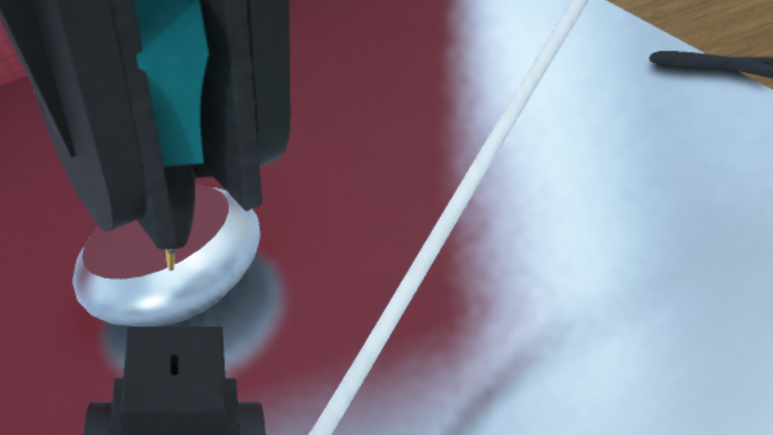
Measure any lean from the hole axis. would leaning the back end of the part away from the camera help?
yes
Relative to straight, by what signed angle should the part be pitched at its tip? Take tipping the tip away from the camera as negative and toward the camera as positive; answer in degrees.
+24°
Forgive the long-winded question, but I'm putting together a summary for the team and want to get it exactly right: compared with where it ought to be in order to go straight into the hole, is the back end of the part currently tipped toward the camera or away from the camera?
Toward
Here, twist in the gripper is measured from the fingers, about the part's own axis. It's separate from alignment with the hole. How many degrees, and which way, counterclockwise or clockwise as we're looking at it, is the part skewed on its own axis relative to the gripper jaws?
21 degrees clockwise
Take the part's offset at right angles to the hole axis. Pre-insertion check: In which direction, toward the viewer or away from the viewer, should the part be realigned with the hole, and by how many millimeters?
Toward the viewer, 1.8 mm
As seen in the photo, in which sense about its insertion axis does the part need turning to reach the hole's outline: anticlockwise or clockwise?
clockwise
